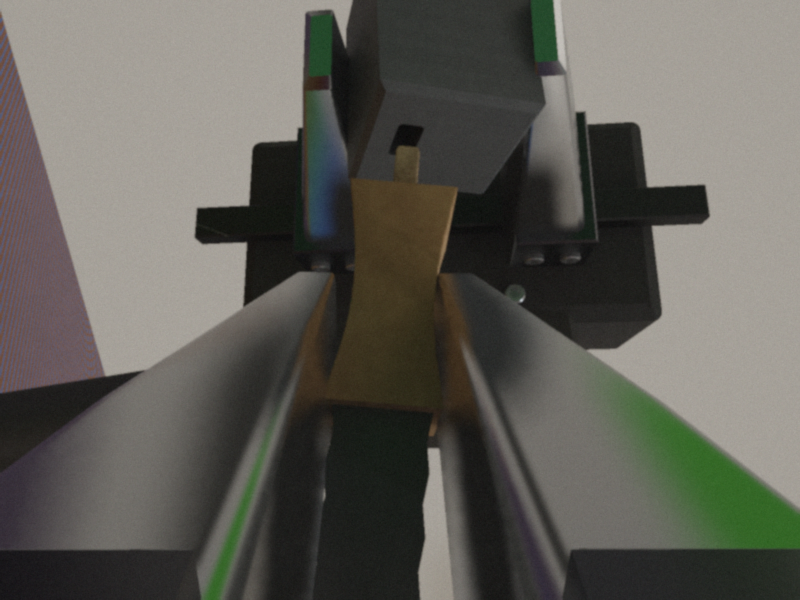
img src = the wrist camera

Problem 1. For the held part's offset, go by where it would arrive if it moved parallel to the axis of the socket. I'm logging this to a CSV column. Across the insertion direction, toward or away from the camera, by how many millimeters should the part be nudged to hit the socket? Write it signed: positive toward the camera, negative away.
-8.1
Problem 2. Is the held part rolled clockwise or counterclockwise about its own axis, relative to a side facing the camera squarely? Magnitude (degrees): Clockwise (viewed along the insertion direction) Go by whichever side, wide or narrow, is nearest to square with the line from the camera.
1 deg counterclockwise
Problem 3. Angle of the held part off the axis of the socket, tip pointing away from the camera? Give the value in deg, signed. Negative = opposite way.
0
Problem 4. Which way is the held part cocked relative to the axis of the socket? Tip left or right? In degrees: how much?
7 deg right
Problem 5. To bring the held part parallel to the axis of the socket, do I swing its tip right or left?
left
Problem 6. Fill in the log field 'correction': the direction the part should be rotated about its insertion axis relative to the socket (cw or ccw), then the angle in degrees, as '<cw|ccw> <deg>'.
cw 14
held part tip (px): (407, 159)
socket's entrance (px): (405, 141)
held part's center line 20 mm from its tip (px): (394, 303)
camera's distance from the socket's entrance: 9.3 cm
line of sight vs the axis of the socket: 53 deg
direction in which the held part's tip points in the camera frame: [0.08, -0.92, 0.37]
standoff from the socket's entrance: 9.0 mm
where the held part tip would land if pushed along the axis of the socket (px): (404, 103)
